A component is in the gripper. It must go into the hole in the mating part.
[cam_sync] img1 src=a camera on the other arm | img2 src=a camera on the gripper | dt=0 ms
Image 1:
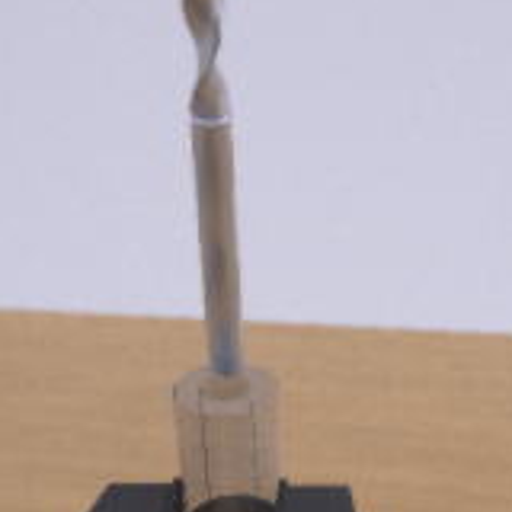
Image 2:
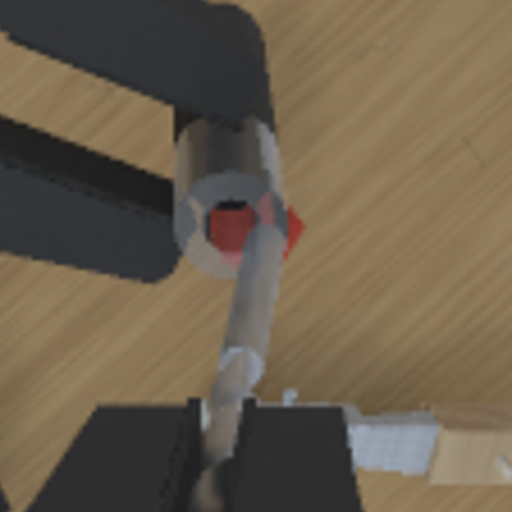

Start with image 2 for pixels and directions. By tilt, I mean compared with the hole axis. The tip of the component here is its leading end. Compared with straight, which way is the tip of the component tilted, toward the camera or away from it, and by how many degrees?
Away from the camera, 2°
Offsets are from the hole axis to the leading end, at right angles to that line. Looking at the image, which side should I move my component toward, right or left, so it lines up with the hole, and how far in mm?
Left, 2.8 mm
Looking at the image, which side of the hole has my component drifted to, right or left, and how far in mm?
Right, 2.8 mm
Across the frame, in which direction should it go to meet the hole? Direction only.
left
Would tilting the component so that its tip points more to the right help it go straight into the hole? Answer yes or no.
no
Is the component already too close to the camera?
No
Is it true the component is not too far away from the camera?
No
